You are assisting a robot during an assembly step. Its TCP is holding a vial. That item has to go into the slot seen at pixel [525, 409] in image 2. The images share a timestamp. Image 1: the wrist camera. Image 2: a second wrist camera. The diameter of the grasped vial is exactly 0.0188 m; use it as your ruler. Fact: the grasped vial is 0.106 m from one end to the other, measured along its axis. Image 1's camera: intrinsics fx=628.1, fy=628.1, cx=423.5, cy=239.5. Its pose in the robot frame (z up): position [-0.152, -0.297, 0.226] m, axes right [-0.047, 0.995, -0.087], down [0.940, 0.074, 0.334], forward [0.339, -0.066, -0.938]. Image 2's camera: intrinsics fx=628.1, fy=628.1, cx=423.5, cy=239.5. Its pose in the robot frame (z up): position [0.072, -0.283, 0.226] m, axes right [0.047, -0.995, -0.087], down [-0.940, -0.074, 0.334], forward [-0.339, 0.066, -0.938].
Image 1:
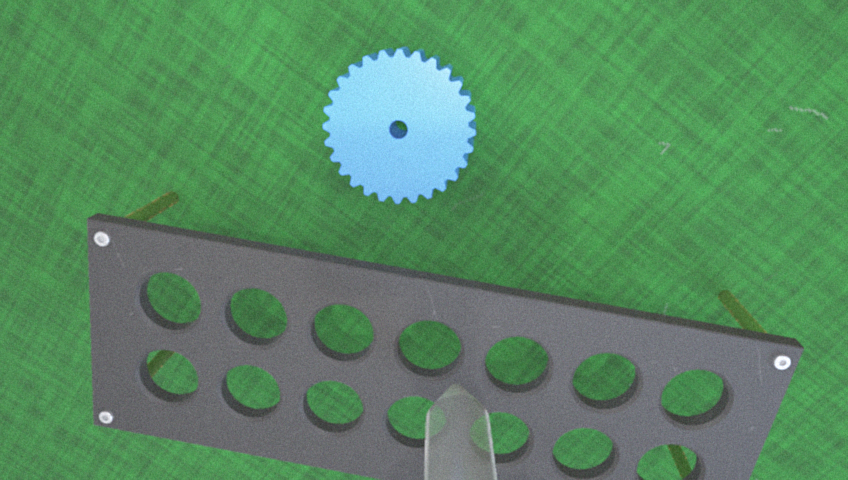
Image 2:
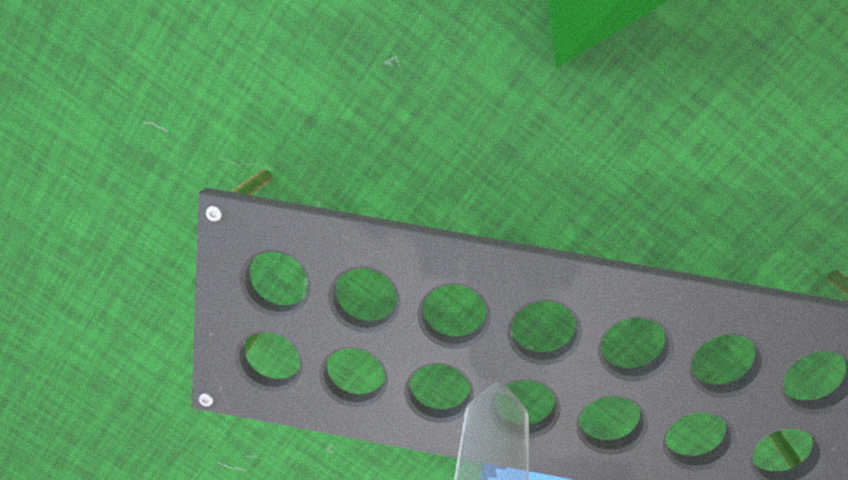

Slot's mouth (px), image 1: (428, 351)
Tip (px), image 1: (455, 390)
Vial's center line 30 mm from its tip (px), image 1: (459, 451)
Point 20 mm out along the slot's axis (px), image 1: (423, 385)
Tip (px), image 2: (498, 388)
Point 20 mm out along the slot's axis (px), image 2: (529, 448)
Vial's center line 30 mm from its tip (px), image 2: (494, 448)
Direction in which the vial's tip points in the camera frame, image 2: [0.15, -0.33, 0.93]
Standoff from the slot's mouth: 5.0 mm
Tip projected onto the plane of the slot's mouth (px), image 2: (498, 379)
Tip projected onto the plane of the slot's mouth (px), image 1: (456, 381)

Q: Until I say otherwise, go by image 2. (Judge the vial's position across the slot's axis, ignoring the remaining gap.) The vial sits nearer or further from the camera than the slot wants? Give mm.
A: Nearer, 11.8 mm.

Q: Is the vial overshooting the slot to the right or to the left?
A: left

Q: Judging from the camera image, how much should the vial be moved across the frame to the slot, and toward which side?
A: 7.8 mm toward the right

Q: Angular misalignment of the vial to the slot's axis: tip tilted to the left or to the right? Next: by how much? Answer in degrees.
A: Right, 4 degrees

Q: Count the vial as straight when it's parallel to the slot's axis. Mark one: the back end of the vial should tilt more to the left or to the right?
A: right
